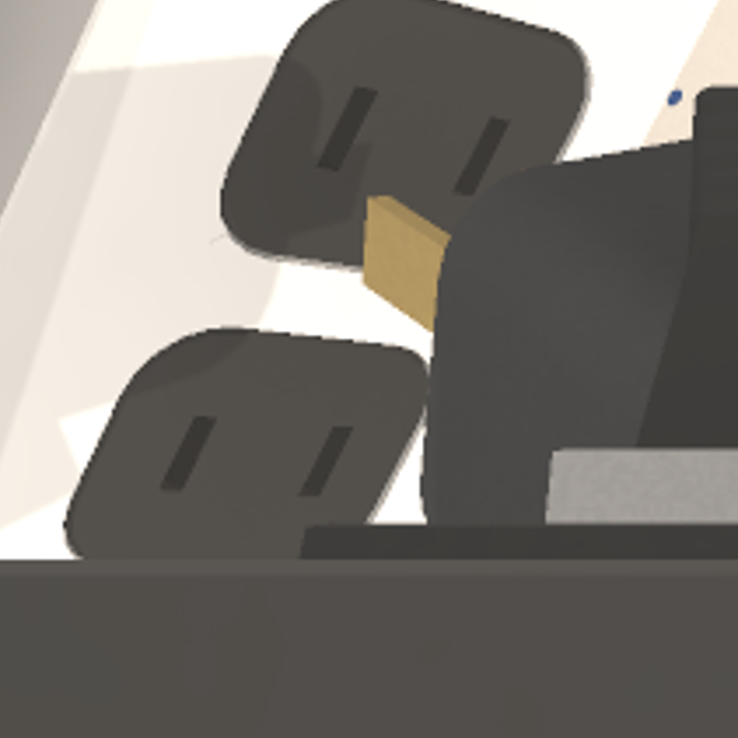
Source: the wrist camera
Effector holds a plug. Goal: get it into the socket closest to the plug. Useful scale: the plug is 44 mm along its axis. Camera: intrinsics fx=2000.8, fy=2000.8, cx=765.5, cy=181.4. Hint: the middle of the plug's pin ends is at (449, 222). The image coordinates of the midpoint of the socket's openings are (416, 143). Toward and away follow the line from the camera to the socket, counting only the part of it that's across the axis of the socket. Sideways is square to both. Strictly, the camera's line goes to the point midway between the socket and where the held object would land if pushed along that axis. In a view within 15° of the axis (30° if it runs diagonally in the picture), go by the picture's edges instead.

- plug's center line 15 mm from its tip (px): (581, 306)
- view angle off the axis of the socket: 43°
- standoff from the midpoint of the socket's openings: 10.6 mm
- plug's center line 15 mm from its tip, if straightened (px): (562, 341)
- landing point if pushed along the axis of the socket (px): (377, 146)

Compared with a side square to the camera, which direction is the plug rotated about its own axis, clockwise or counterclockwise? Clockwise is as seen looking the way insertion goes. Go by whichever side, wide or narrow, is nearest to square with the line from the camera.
counterclockwise

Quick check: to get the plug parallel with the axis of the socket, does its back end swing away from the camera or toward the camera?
away

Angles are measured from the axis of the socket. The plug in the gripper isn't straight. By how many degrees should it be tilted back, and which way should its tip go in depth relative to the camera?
4°, tip toward the camera

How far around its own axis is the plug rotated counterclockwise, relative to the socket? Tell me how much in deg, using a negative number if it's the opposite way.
18

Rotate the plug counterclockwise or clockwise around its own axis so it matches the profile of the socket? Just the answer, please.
clockwise

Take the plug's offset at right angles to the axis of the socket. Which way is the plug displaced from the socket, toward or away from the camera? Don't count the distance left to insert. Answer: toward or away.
toward

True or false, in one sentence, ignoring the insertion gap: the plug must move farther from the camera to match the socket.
True, it must move farther from the camera.
